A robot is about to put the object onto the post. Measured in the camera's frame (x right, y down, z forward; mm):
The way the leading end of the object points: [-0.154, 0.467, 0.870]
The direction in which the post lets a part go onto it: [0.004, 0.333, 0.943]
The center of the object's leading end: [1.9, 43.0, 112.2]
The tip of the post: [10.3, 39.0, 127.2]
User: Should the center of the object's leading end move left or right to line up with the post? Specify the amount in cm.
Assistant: right, 0.84 cm
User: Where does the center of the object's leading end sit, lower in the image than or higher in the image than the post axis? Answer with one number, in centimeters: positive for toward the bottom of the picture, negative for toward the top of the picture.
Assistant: 0.88
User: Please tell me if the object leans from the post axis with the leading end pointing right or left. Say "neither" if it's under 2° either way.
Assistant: left
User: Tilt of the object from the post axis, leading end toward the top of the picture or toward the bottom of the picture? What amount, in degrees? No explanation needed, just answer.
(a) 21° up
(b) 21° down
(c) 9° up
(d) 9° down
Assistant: d
